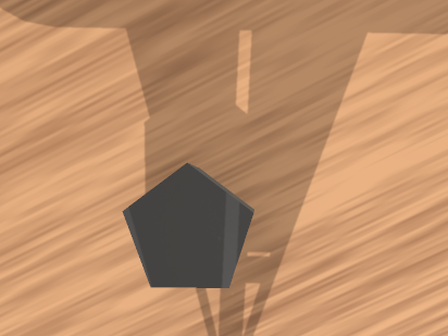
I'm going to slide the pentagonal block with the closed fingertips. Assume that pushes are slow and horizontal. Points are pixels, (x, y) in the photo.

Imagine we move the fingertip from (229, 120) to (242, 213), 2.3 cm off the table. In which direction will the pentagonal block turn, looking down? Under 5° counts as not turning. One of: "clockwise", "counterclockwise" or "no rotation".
clockwise

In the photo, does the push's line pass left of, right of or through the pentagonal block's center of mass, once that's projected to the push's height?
Right of it

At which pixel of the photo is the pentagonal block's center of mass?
(195, 229)

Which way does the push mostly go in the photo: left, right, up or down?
down
